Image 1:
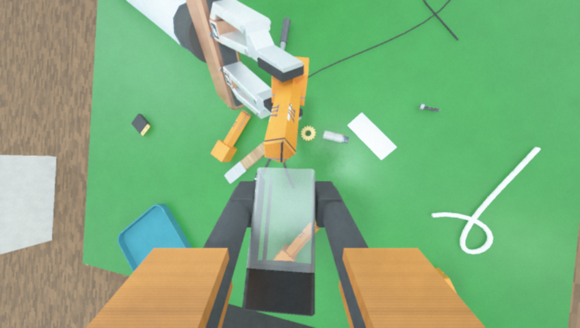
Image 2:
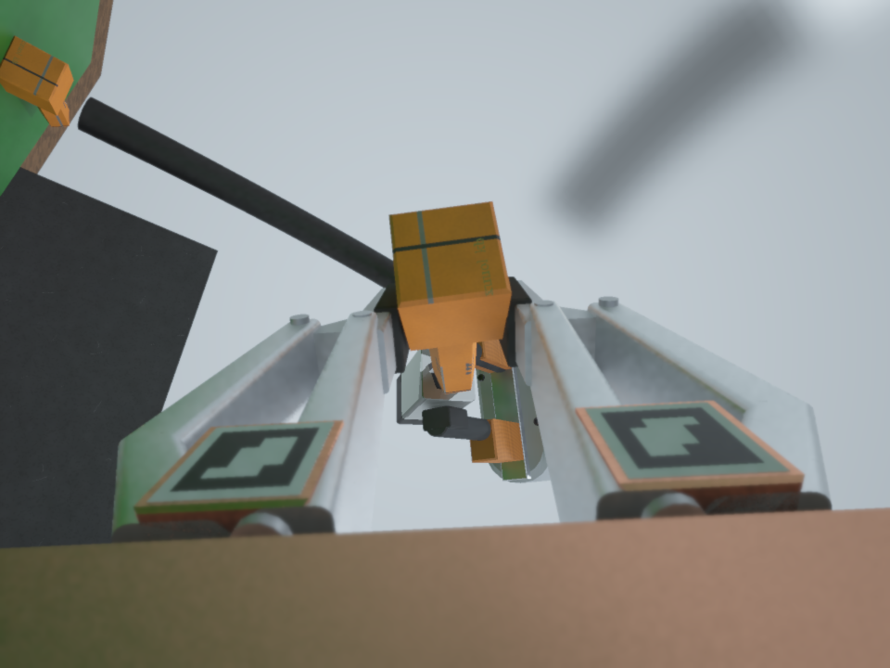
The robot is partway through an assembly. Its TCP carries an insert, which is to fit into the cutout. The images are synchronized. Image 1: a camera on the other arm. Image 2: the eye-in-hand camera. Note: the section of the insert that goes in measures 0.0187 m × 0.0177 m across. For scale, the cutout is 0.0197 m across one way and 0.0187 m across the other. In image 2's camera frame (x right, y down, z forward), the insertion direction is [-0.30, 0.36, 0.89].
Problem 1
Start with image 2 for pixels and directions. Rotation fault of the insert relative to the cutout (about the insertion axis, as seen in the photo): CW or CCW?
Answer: CCW

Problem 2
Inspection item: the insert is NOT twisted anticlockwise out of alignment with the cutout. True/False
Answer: False

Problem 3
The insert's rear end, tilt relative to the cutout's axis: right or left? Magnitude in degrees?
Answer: 20 degrees left

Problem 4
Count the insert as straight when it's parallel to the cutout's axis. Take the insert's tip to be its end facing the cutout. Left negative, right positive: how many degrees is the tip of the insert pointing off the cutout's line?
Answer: 20°

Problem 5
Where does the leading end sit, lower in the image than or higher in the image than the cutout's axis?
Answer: lower

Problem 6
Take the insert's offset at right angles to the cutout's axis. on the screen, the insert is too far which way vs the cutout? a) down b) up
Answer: a
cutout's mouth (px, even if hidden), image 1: (287, 175)
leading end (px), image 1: (278, 152)
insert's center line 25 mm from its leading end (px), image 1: (282, 124)
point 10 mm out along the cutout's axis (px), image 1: (288, 158)
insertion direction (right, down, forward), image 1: [-0.06, 0.94, -0.35]
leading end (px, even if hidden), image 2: (455, 375)
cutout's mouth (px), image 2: (448, 372)
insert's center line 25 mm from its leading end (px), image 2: (453, 355)
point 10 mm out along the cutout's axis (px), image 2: (455, 365)
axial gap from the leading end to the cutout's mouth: 14.0 mm
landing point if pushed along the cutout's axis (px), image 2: (445, 384)
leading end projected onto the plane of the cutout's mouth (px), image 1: (276, 176)

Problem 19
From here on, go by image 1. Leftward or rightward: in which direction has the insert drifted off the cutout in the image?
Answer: Leftward

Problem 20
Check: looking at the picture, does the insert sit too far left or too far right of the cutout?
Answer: Too far left

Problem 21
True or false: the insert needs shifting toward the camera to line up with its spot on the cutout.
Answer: True

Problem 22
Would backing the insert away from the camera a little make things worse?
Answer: Yes
